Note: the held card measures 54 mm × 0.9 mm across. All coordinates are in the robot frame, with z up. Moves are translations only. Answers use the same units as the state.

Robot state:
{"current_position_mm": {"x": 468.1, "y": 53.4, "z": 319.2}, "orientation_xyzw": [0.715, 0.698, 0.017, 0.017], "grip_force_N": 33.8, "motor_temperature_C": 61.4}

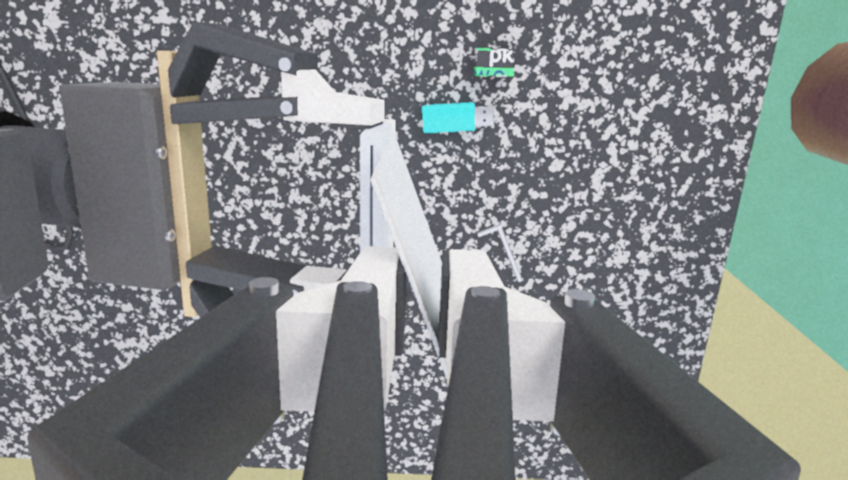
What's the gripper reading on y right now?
53.4
